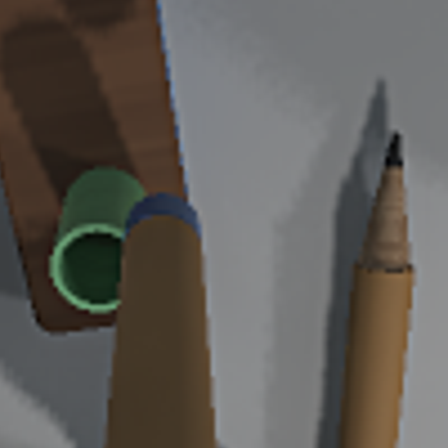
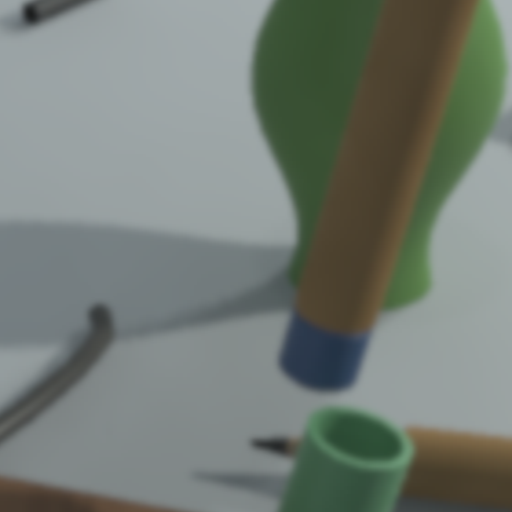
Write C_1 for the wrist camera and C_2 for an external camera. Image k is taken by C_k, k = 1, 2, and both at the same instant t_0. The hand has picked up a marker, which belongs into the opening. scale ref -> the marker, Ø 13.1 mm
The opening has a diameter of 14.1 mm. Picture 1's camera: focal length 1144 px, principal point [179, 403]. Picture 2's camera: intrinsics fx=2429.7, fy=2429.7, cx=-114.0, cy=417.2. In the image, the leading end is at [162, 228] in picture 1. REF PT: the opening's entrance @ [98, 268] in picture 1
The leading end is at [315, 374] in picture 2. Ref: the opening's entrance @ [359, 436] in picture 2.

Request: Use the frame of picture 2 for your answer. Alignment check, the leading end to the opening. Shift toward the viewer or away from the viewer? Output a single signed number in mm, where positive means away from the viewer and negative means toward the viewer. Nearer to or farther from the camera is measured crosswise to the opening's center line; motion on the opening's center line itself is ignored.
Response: -11
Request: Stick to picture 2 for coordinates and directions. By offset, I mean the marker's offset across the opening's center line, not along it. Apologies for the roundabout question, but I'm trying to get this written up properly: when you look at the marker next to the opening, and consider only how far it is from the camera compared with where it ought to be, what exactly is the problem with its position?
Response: It's too far from the camera
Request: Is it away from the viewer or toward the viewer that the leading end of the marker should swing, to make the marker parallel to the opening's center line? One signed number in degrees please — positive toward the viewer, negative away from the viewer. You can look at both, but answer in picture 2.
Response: 0
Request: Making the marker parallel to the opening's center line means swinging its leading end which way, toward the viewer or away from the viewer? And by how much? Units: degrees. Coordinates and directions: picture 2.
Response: 0 degrees
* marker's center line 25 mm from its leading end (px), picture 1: [162, 285]
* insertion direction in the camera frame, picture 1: [-0.01, -0.51, 0.86]
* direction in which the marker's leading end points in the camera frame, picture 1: [-0.01, -0.48, 0.88]
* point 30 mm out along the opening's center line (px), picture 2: [418, 273]
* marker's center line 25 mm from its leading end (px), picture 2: [357, 239]
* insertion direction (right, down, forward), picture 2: [-0.18, 0.82, 0.55]
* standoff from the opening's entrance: 2 mm
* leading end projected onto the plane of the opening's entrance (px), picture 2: [312, 385]
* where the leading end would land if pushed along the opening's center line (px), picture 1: [163, 223]
